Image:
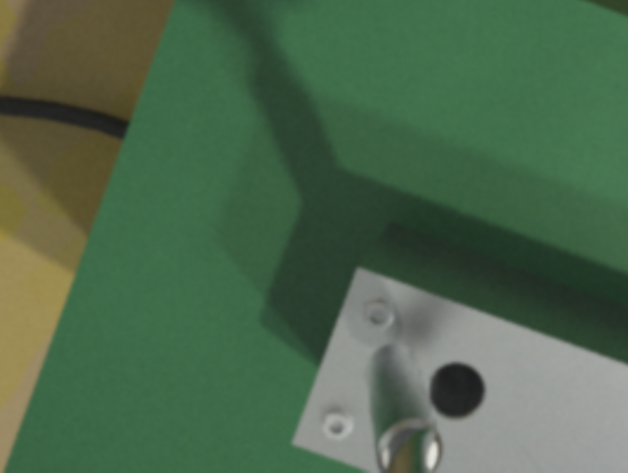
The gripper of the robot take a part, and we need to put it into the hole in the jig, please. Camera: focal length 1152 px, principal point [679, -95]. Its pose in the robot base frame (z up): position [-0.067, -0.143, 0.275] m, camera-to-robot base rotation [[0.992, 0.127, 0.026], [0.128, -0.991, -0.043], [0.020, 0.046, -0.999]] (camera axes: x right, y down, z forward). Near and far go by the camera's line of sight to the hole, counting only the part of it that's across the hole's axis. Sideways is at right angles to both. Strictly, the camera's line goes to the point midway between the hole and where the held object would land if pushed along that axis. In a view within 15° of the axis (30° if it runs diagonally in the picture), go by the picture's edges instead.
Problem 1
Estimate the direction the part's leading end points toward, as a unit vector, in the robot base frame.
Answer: [-0.26, -0.18, -0.95]
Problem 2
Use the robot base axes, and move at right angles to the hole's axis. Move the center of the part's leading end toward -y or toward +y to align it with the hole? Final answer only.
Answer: -y
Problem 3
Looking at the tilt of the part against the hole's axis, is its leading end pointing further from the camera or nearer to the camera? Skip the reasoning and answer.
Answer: further
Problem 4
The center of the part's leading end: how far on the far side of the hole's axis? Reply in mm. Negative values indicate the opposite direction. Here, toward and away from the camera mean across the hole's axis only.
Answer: -3
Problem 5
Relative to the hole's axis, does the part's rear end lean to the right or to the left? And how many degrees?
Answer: 11° right
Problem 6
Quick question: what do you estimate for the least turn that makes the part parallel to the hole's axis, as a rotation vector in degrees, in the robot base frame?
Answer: [10, -15, 0]
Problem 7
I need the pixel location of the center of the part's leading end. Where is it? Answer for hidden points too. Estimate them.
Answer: [391, 369]
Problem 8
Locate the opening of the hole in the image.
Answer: [456, 391]
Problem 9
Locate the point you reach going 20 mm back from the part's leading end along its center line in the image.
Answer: [401, 412]
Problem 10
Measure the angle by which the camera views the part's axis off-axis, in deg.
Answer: 16
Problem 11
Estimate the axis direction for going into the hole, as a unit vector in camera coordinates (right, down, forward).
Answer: [-0.02, -0.05, 1.00]
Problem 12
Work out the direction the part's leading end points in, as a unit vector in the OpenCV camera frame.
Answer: [-0.30, 0.10, 0.95]
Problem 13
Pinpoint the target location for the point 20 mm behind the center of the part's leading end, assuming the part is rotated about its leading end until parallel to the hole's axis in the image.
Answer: [355, 439]
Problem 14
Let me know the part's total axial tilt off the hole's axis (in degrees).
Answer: 18
